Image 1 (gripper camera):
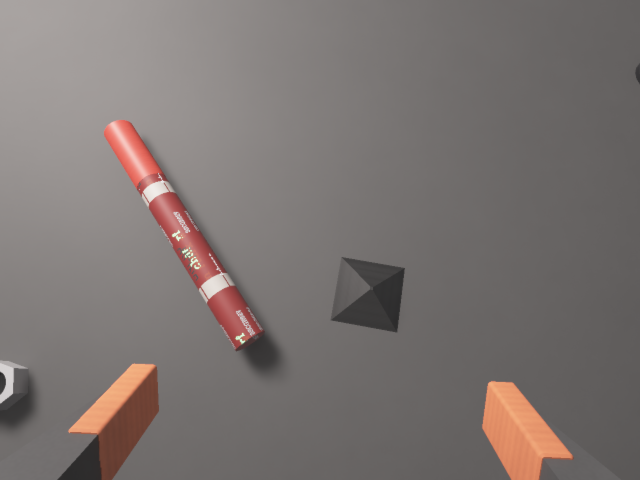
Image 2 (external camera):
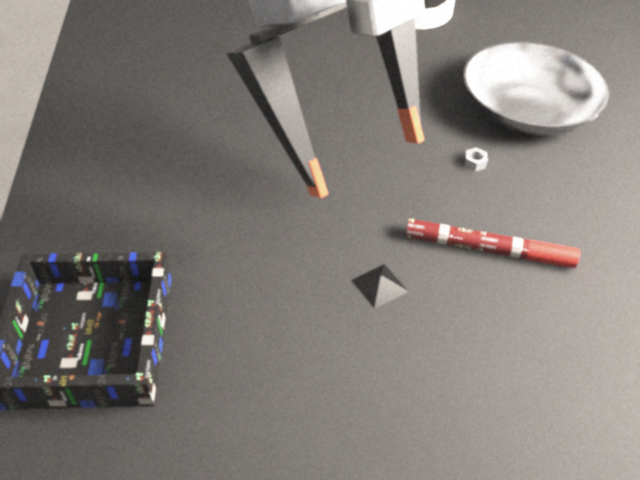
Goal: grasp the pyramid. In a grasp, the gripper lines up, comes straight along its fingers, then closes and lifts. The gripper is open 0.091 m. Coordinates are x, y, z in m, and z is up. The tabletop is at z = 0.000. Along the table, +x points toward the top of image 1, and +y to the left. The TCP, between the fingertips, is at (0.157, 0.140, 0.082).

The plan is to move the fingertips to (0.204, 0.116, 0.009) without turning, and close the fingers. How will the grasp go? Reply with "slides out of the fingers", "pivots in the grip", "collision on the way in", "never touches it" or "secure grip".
slides out of the fingers
